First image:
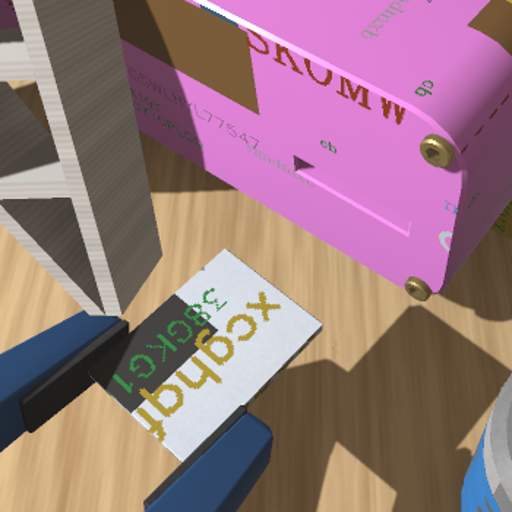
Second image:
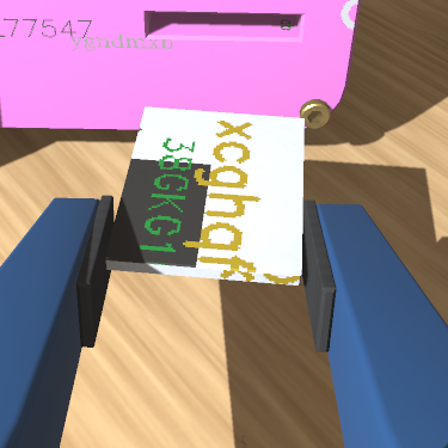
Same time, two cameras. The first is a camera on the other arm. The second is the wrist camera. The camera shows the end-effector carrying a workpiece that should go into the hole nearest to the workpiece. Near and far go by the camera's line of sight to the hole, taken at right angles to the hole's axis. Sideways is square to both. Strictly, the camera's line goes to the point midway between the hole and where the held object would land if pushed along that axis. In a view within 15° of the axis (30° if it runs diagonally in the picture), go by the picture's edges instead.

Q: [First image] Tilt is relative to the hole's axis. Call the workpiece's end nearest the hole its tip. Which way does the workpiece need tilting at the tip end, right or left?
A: Left
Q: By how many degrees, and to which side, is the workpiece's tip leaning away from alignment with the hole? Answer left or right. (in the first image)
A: 4 degrees, right
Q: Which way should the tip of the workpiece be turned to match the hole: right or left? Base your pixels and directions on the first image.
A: Left
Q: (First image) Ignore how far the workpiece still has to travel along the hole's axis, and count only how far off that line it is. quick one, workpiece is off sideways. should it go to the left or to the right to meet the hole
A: to the left
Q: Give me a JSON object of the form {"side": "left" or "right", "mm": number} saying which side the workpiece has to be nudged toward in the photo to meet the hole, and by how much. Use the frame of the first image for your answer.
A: {"side": "left", "mm": 0.8}
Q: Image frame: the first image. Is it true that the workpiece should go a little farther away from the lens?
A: No
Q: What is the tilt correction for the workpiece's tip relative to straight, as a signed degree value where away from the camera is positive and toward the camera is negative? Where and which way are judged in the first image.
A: +2°
